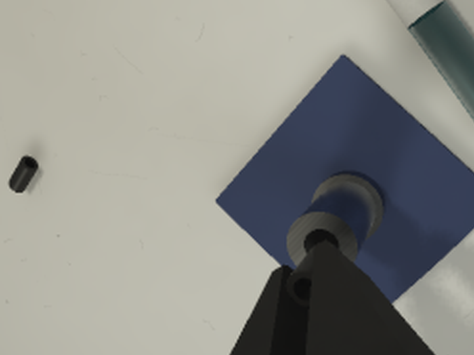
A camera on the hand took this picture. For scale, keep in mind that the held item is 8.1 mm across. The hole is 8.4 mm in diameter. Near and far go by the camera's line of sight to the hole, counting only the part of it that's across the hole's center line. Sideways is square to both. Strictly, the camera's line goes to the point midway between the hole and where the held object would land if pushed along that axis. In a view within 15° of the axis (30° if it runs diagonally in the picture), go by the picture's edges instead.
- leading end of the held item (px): (326, 259)
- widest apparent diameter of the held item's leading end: 37 px
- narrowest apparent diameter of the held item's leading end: 32 px
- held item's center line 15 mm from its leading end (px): (305, 289)
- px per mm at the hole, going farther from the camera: 3.9
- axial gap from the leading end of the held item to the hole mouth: 6.2 mm
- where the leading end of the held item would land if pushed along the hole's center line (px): (332, 249)
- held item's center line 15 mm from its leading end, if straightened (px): (307, 288)

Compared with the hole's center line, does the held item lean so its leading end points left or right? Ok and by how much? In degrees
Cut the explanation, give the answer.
right, 1°

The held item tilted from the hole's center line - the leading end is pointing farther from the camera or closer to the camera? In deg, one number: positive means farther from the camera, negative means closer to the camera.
-1

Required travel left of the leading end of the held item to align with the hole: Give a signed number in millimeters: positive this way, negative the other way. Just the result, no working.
2.6

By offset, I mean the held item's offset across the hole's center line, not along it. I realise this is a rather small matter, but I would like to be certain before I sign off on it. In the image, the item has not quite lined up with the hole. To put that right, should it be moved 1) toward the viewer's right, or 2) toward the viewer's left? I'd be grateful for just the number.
2
